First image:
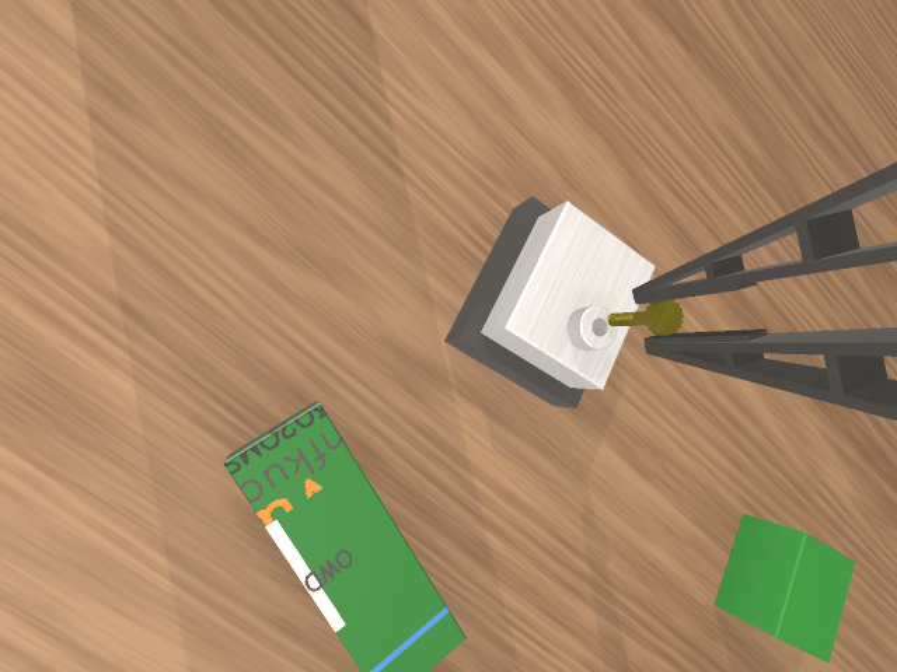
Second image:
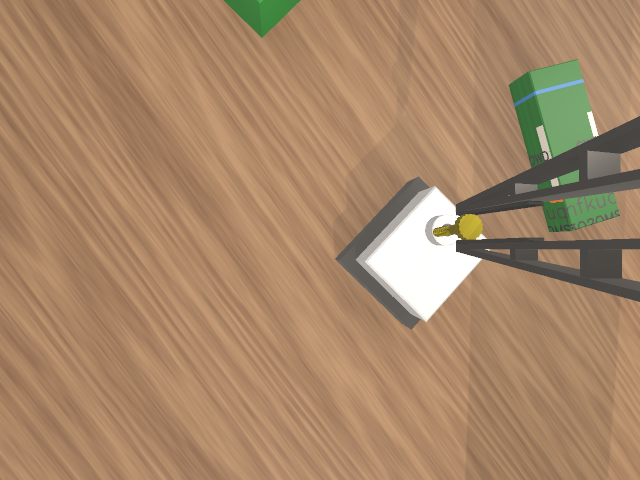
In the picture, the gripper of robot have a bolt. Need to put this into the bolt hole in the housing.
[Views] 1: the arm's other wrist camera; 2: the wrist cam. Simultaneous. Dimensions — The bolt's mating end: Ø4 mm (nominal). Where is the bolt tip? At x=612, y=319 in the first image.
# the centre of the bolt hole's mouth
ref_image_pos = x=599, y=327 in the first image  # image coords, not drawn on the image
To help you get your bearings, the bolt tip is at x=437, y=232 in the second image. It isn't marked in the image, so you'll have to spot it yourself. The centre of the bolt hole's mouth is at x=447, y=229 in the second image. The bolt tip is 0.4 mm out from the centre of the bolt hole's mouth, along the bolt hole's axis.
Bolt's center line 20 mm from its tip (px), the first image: x=659, y=317
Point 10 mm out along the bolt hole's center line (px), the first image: x=622, y=324
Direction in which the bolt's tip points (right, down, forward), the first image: [-0.29, 0.00, 0.96]
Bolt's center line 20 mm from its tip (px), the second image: x=465, y=227
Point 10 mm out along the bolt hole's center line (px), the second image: x=459, y=228
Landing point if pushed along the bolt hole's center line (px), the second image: x=436, y=232
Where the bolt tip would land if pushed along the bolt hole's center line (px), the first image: x=611, y=320
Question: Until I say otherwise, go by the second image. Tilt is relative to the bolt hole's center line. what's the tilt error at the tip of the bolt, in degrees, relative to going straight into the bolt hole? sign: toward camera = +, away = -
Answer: +4.2°
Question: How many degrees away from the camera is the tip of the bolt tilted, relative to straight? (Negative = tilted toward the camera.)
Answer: -4.2°
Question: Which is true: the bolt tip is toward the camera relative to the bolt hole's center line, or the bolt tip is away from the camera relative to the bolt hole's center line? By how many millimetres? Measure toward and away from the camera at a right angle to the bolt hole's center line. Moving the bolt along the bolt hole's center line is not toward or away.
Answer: Toward, 4.9 mm
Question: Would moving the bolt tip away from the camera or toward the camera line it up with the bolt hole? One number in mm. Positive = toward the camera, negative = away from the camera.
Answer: -4.9
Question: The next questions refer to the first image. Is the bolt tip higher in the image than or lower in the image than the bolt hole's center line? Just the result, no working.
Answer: Higher
